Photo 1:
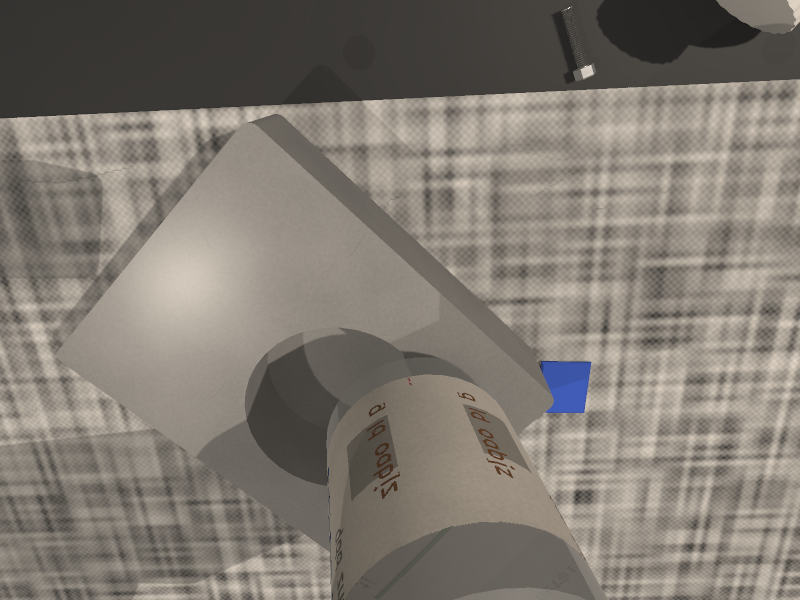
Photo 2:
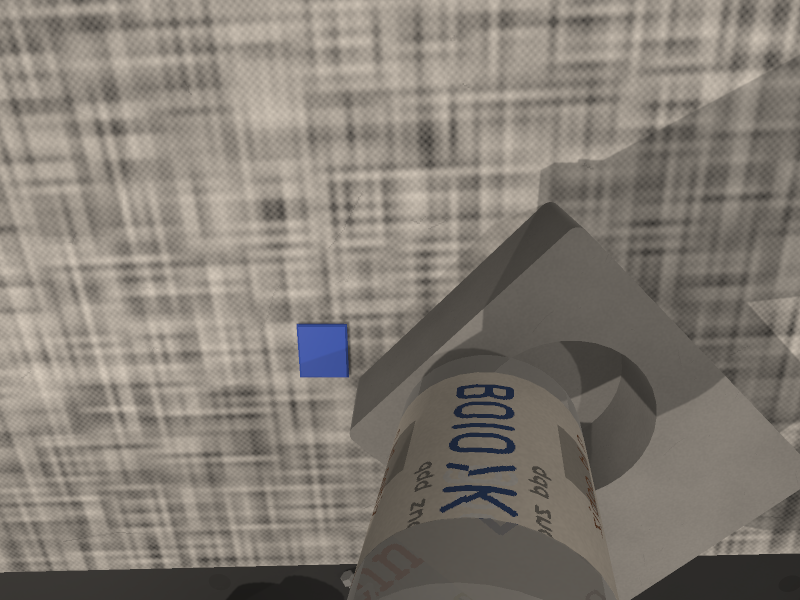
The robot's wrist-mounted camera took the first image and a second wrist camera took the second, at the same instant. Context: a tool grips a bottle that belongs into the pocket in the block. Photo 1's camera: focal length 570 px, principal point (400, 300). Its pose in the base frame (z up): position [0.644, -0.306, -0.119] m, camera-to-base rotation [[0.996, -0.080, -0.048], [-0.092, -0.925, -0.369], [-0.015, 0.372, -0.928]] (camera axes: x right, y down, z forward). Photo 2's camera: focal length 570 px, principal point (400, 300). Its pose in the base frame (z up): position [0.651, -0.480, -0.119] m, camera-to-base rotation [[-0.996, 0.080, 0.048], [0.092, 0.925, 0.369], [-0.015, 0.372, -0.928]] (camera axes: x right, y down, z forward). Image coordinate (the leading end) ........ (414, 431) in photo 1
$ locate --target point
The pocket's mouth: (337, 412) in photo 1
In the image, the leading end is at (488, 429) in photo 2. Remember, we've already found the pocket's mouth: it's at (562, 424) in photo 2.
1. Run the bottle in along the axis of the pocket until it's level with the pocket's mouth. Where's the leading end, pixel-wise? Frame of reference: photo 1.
(414, 419)
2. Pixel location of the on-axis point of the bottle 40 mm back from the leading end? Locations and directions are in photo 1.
(447, 550)
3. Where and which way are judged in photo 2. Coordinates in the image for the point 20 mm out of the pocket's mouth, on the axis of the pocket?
(583, 472)
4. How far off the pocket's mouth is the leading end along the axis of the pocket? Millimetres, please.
6 mm
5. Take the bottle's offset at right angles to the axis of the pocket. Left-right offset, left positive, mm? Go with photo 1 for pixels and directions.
-21 mm
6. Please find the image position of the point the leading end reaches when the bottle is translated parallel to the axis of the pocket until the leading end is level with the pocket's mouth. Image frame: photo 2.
(486, 417)
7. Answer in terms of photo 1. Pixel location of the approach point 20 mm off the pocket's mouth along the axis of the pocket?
(327, 459)
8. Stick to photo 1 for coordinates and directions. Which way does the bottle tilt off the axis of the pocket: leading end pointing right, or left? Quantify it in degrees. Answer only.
left, 9 deg
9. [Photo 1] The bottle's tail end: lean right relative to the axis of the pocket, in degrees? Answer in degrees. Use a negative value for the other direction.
+9
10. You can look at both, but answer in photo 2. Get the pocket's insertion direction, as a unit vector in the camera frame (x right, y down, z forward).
[0.01, -0.37, 0.93]
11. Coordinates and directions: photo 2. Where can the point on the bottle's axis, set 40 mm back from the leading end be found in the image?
(484, 547)
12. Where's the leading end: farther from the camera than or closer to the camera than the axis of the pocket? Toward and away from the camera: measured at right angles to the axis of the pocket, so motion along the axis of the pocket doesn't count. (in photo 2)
closer
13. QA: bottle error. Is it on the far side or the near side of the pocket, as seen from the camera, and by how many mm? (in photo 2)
Near side, 9 mm
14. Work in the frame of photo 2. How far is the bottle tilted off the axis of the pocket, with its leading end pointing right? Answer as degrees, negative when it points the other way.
+8
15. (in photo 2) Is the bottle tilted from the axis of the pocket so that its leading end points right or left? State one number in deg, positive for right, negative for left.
+8
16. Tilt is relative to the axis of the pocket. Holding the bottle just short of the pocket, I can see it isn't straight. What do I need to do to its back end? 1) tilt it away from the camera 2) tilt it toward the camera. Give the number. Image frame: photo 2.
1
